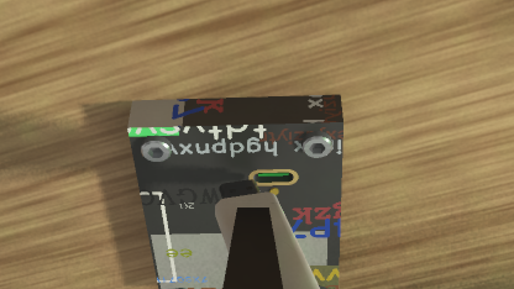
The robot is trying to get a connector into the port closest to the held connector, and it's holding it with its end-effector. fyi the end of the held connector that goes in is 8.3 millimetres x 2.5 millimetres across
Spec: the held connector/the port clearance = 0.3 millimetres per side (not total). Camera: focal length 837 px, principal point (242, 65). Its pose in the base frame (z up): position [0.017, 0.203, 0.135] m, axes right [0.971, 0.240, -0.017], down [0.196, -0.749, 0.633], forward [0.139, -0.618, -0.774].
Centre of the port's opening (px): (273, 177)
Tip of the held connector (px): (237, 185)
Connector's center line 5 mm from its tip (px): (242, 198)
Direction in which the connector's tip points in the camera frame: [-0.24, -0.44, 0.86]
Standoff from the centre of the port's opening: 2.9 mm
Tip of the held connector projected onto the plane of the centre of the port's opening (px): (237, 175)
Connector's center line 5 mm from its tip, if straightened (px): (236, 202)

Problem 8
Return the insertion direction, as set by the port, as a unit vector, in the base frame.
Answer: [0.00, 0.00, -1.00]

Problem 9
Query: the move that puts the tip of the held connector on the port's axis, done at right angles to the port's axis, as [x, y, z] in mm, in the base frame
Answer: [7.7, 1.5, 0.0]

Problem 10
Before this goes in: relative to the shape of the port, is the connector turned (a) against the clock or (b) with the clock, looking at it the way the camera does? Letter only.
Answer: b

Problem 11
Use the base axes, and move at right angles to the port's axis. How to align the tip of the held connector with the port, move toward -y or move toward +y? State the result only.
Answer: +y

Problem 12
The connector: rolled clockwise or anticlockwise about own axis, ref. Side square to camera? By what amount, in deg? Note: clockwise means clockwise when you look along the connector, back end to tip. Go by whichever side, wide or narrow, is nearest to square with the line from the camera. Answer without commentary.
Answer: Clockwise, 18.0 deg

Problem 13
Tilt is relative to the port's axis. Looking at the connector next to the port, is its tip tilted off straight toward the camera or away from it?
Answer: Its tip is tilted off away from the camera.

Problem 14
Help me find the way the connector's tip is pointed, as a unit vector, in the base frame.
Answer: [-0.20, -0.26, -0.94]

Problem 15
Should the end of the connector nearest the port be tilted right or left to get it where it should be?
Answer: right
